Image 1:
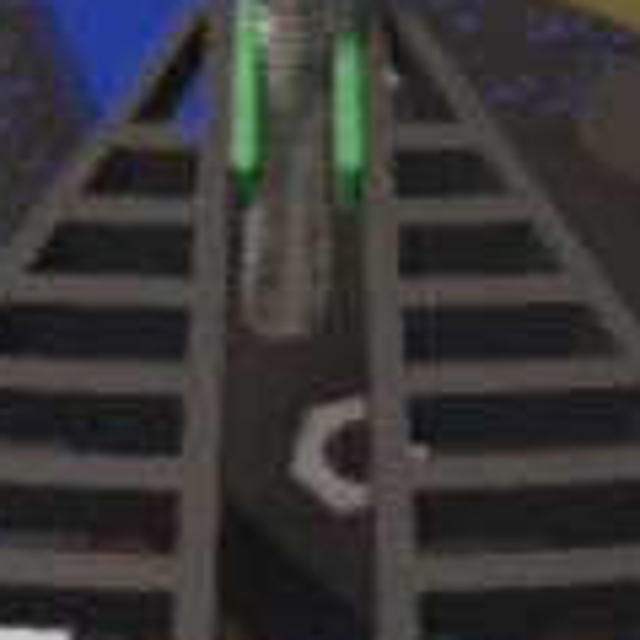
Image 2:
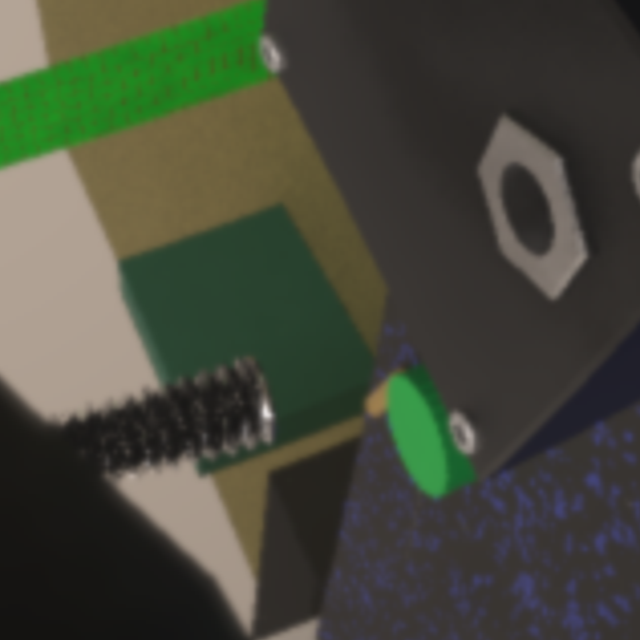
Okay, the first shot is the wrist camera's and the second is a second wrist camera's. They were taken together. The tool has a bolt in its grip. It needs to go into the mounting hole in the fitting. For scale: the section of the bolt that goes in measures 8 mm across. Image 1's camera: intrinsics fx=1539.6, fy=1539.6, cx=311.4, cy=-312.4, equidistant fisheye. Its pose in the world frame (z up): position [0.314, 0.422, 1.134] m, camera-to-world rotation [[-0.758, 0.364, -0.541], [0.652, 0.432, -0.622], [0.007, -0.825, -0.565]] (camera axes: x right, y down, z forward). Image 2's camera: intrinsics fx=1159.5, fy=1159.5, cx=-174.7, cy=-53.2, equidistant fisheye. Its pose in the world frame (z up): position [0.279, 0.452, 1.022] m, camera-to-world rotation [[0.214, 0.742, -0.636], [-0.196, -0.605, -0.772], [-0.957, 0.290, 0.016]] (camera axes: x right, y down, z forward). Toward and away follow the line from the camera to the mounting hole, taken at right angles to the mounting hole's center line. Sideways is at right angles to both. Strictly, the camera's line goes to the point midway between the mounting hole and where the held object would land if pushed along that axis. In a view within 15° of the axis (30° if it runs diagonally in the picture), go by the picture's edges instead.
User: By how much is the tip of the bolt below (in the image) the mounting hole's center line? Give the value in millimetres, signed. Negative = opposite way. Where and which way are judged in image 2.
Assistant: 6

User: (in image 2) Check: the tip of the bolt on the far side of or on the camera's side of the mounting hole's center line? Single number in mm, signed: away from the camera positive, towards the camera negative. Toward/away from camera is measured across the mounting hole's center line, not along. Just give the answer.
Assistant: 7

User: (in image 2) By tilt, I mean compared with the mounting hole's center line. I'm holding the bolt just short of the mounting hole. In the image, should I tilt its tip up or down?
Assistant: Up

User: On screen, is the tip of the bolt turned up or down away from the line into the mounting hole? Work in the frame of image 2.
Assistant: down
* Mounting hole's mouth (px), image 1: (361, 451)
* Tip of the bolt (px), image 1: (283, 310)
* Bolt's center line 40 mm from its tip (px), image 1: (296, 26)
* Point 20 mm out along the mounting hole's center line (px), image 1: (367, 365)
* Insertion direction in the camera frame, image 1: [-0.01, 0.82, 0.57]
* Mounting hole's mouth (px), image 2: (526, 209)
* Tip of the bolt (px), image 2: (263, 397)
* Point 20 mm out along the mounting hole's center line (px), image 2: (321, 297)
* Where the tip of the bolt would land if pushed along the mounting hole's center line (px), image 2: (519, 288)
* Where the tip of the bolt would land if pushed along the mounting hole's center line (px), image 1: (285, 426)

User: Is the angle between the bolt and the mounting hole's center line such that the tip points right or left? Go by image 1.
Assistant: Left

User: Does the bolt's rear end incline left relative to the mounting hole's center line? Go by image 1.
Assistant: No
